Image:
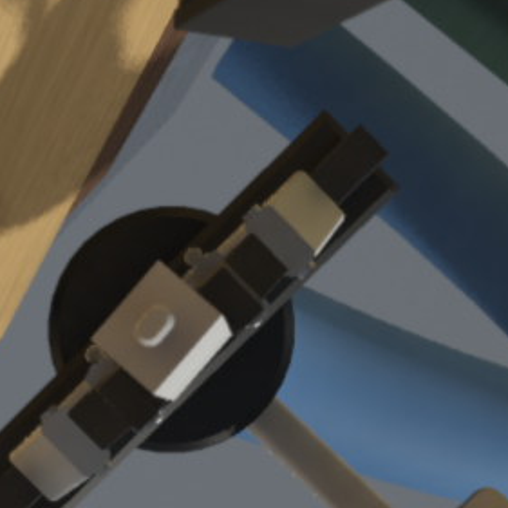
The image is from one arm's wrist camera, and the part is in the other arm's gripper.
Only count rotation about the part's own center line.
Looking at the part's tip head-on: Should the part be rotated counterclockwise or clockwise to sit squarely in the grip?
clockwise
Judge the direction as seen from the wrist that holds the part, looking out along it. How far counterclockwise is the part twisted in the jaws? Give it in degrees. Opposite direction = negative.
-4.7
